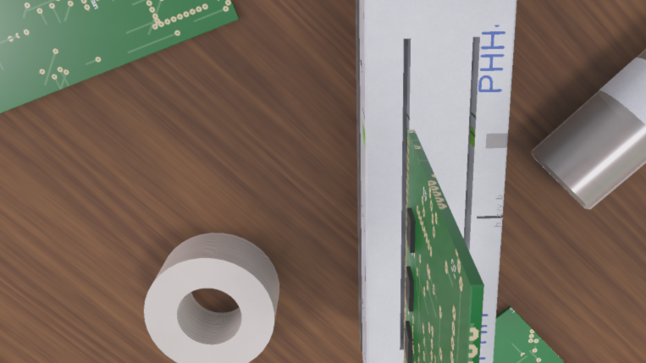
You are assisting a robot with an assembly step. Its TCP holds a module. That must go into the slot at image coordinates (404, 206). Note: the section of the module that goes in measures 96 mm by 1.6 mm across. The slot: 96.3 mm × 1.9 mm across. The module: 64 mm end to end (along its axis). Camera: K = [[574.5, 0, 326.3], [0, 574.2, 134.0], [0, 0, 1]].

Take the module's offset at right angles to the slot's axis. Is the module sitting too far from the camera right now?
Yes
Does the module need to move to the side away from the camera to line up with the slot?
No
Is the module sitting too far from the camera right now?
Yes
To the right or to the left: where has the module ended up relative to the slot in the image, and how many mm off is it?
To the left, 6.4 mm
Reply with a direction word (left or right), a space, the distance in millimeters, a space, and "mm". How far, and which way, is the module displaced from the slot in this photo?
left 6.4 mm
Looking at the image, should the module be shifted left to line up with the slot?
No
